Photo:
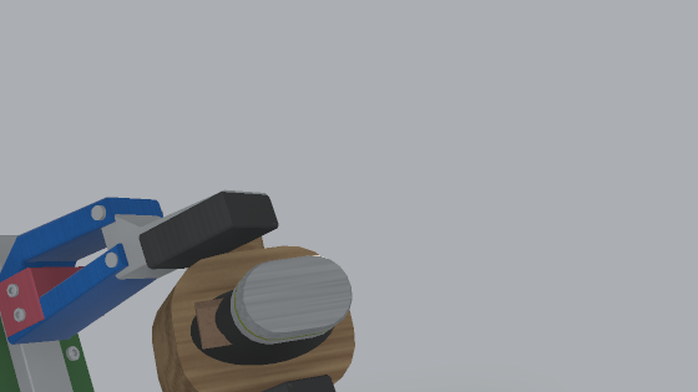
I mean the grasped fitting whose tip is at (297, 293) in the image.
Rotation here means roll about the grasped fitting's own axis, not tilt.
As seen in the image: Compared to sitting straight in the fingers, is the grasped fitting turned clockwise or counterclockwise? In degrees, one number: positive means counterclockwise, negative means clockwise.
-7.0
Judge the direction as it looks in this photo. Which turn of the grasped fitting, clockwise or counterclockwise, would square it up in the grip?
counterclockwise
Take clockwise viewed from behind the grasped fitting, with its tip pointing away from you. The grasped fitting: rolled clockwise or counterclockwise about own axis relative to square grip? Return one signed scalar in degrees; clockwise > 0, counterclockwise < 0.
-7.0
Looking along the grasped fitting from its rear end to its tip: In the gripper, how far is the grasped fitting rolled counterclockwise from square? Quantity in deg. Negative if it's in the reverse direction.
7.0
